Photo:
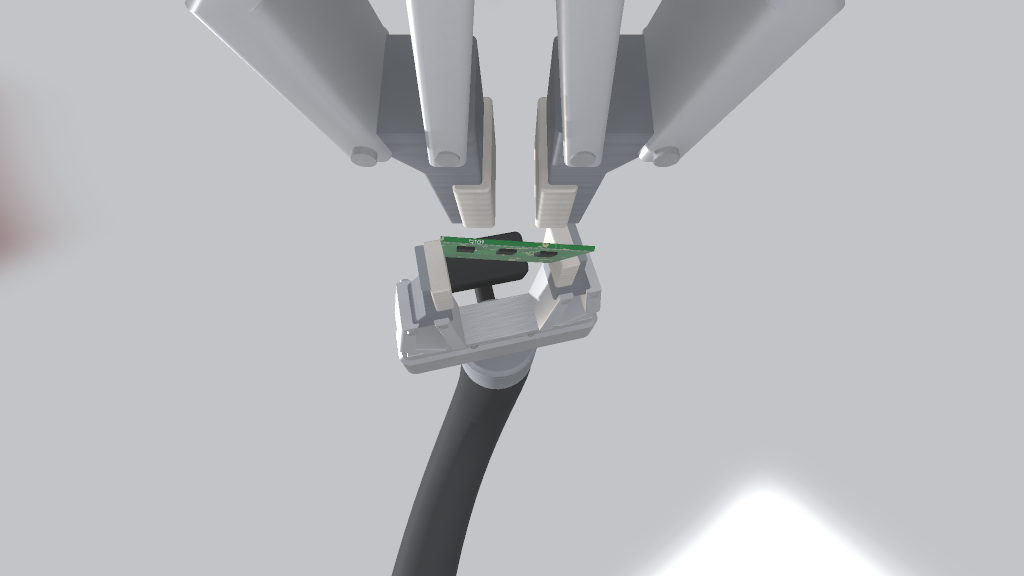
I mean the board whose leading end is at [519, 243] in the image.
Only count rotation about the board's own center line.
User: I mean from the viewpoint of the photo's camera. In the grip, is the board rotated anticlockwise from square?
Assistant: no
